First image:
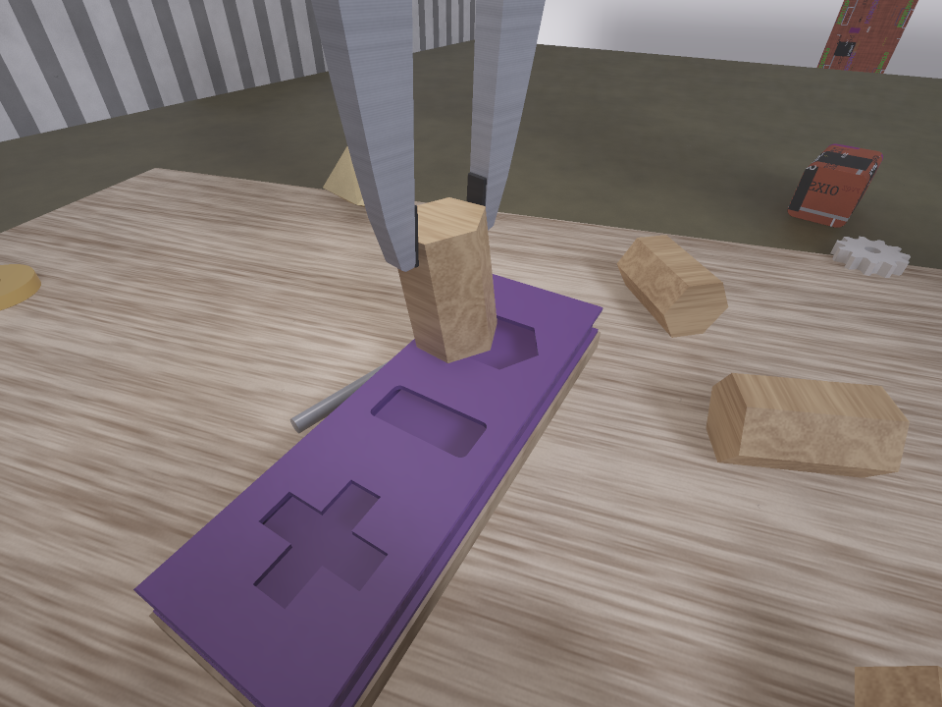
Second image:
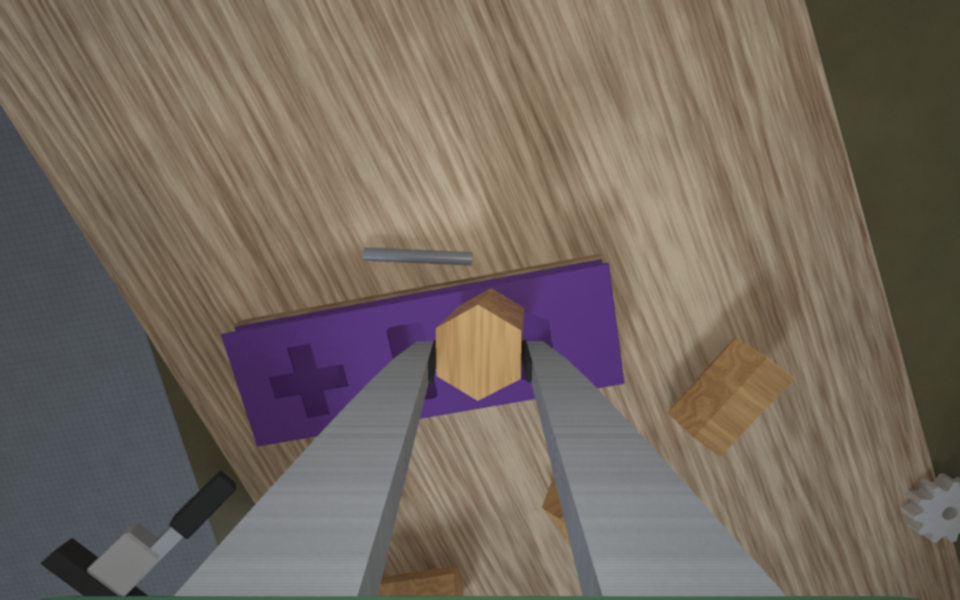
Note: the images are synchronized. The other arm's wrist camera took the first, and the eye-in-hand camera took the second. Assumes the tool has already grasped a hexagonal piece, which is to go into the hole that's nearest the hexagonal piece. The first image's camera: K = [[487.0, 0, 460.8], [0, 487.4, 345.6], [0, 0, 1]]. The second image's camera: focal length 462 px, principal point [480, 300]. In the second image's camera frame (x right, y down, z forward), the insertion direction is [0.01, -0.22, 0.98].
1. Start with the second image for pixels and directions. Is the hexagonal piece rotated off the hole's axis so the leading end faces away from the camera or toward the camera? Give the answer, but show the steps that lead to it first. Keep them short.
Leading end at [490, 325]
30 mm back along its center line: [483, 341]
If it were straight, that would be at [492, 348]
The difference has a component of 7.5 px toward the camera
At about 2.63 px/mm, that's 7.5 / 2.63 = 2.9 mm
Its tail end leans asin(2.9 / 30) = 6° that way, so its leading end points away from the camera
So: away
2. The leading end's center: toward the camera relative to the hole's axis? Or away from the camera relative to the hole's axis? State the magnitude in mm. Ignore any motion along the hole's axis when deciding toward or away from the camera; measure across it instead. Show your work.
The second image: leading end at [490, 325], hole at [518, 344]
The first image: leading end at [457, 334], hole at [497, 340]
Let g be the gap along the axis, d the offset away from the second image's camera, and s the offset to the right in the second image
s ≈ -10.5 mm
In the second image it looks -10.4 mm out along the axis: 0.32 g + 0.94 d + 0.08 s = -10.4
In the first image it looks 1.3 mm out along the axis: 0.79 g - 0.28 d + 0.54 s = 1.3
Solving: g = 4.7 mm, d = -11.8 mm
So: toward, 11.8 mm
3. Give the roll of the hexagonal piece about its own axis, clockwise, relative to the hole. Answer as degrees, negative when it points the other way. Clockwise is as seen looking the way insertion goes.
11
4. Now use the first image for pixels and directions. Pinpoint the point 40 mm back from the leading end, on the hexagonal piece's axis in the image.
[441, 239]
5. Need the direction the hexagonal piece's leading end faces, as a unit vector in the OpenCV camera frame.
[0.13, 0.76, 0.64]
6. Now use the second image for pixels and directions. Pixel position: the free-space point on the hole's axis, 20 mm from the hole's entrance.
[522, 360]
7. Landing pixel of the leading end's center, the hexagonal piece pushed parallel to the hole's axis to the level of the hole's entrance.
[490, 322]
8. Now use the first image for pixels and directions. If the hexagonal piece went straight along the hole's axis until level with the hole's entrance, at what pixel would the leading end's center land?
[457, 344]
